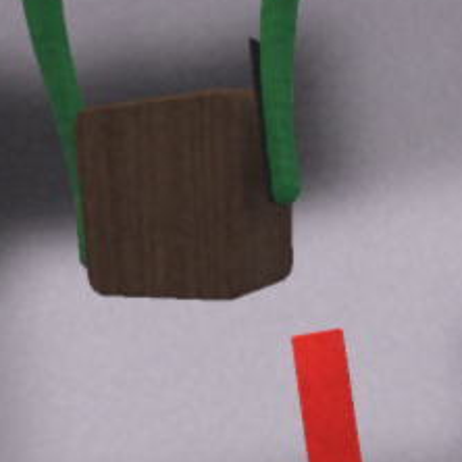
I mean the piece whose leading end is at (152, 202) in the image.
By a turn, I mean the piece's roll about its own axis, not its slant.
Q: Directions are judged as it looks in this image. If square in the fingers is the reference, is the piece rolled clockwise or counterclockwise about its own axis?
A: Clockwise
